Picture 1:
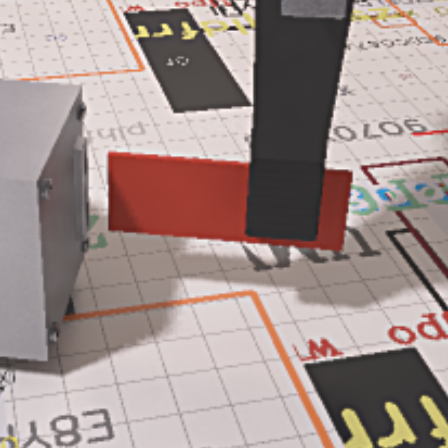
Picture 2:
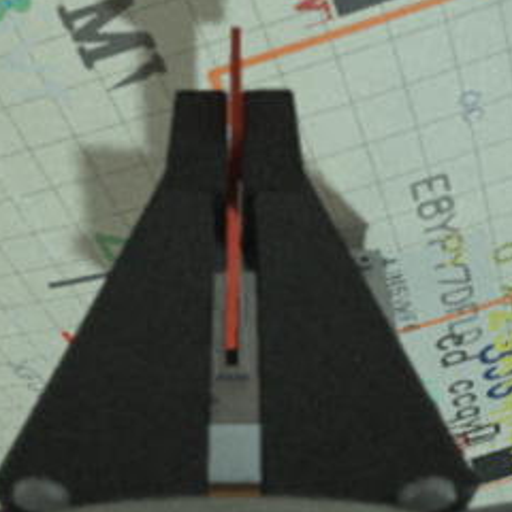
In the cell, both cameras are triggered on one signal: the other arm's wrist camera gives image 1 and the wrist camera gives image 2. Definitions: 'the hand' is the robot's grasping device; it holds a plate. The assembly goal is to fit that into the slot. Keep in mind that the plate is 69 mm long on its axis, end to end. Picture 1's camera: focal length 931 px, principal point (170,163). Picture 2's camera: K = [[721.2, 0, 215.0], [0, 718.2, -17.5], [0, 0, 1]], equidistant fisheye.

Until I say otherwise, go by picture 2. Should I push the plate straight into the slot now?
Yes. It's lined up and straight, so guide it straight in.
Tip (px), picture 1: (108,191)
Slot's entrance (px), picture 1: (86,190)
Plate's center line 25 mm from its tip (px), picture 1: (193,198)
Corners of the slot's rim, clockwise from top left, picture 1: (86,147), (88,225), (86,232), (84,152)
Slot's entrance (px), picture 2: (232,322)
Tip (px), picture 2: (231,306)
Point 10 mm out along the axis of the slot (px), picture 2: (232,296)
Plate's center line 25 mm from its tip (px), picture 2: (232,232)
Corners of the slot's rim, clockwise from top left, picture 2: (225,283), (238,283), (239,366), (224,366)
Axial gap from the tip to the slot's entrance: 0.006 m
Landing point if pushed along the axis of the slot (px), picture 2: (230,322)
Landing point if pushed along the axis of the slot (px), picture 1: (86,189)
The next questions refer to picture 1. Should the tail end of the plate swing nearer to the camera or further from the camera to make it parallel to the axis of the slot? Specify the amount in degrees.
0.0°
